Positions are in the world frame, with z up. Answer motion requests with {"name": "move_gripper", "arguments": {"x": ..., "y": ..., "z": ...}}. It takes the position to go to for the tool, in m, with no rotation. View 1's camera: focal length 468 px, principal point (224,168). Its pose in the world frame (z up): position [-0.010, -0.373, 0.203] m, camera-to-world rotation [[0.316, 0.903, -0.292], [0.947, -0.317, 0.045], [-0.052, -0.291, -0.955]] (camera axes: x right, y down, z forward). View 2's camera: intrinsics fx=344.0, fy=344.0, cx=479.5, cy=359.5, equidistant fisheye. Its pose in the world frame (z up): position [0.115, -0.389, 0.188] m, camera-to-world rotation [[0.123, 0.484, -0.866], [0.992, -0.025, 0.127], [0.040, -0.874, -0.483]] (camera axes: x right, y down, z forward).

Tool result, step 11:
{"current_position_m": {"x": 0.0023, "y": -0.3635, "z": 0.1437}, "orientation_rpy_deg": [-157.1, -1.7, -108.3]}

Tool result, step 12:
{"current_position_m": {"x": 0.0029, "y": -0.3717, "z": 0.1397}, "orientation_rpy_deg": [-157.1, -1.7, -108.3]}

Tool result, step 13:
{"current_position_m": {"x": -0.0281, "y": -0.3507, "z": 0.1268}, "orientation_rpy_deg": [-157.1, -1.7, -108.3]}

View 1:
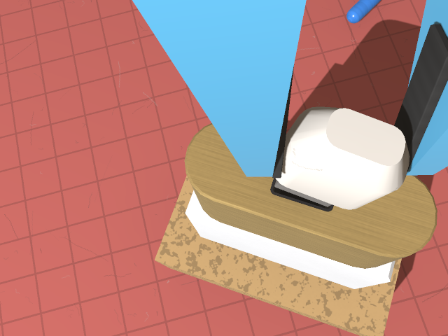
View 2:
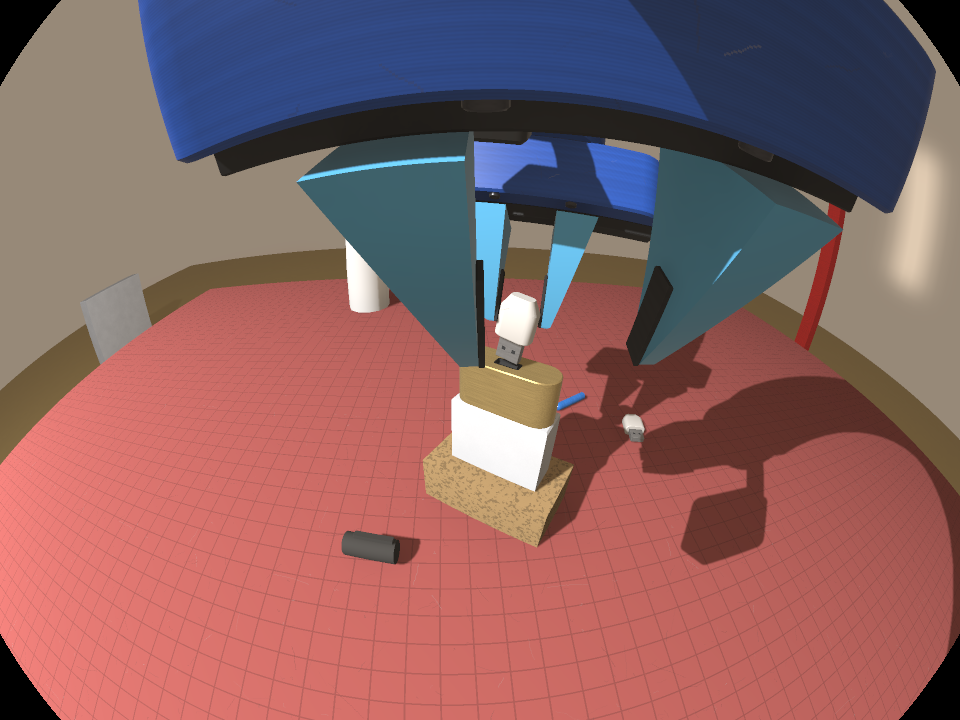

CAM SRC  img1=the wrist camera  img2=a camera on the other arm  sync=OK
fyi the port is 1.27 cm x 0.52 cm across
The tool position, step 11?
{"x": 0.0023, "y": -0.3635, "z": 0.1437}
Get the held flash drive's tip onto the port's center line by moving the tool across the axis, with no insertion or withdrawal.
{"name": "move_gripper", "arguments": {"x": -0.0284, "y": -0.3502, "z": 0.1268}}
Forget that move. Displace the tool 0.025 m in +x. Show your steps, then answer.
Now at {"x": -0.0281, "y": -0.3507, "z": 0.1268}
Move by {"x": 0.0250, "y": 0.0000, "z": 0.0000}
x: -0.0281 + 0.0250 = -0.0031
y: -0.3507 + 0.0000 = -0.3507
z: 0.1268 + 0.0000 = 0.1268
Answer: {"name": "move_gripper", "arguments": {"x": -0.0031, "y": -0.3507, "z": 0.1268}}
